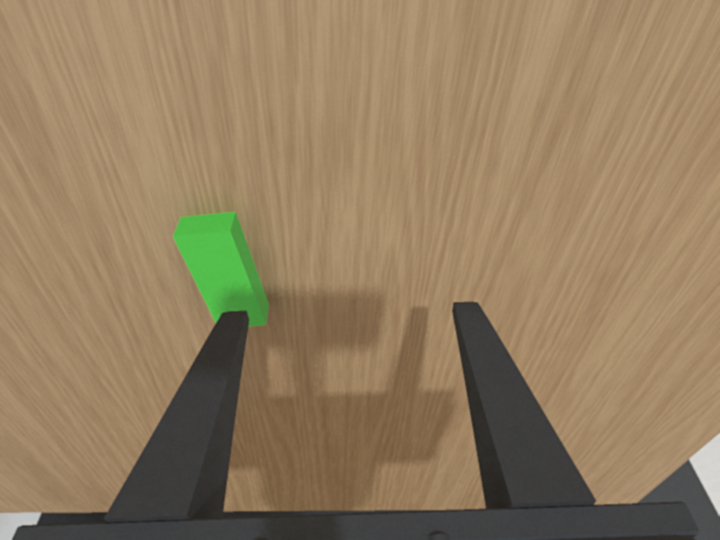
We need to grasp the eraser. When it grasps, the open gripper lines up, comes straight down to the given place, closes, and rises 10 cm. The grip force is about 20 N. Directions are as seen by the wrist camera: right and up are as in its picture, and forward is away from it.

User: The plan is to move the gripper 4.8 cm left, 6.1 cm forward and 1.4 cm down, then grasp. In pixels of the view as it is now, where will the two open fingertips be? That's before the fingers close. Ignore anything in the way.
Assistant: (172, 332) and (316, 326)

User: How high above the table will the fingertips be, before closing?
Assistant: 0.7 cm

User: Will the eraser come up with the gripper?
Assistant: No

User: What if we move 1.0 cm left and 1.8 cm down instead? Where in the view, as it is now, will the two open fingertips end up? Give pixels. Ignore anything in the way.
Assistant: (217, 373) and (422, 365)

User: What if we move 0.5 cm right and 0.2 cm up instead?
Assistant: (264, 308) and (469, 300)
